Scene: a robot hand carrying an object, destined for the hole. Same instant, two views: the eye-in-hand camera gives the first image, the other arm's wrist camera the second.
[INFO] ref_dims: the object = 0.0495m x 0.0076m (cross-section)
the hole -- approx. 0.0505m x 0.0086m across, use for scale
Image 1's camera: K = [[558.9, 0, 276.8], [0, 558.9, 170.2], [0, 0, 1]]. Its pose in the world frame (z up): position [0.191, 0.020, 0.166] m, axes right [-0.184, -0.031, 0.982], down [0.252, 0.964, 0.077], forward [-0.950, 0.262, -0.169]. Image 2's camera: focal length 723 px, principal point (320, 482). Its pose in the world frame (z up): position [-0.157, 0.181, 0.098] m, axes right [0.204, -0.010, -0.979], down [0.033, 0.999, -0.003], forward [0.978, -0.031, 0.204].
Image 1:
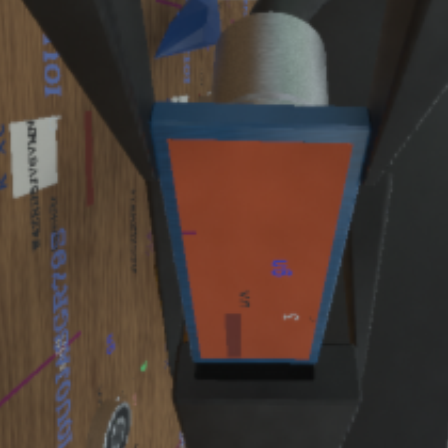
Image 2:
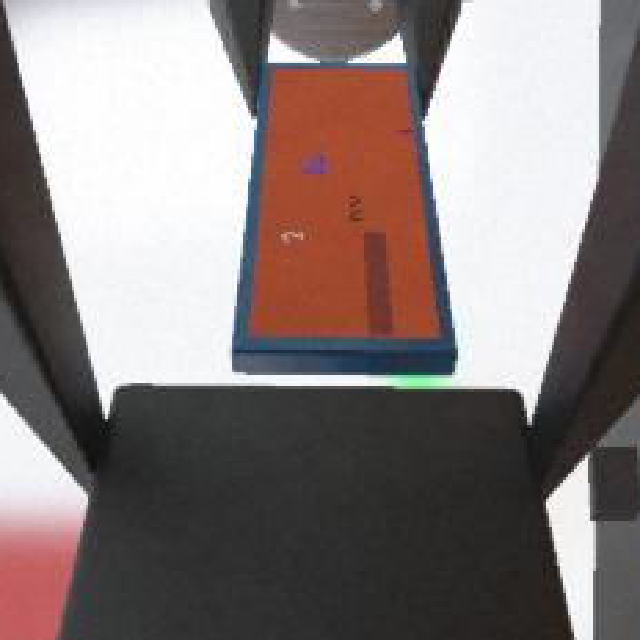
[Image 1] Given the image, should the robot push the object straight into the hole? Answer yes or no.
Yes. It's lined up and straight, so push it straight in.
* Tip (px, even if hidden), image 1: (255, 354)
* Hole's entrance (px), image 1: (254, 370)
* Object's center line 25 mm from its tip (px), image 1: (255, 326)
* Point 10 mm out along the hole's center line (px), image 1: (255, 361)
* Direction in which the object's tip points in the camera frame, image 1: [-0.04, 0.66, 0.75]
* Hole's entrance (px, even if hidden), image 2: (345, 424)
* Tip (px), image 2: (344, 365)
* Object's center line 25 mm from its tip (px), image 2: (342, 290)
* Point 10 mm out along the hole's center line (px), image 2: (344, 388)
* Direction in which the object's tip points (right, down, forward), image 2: [0.00, 0.81, -0.58]
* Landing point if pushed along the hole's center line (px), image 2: (345, 424)
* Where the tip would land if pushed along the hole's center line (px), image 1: (254, 370)
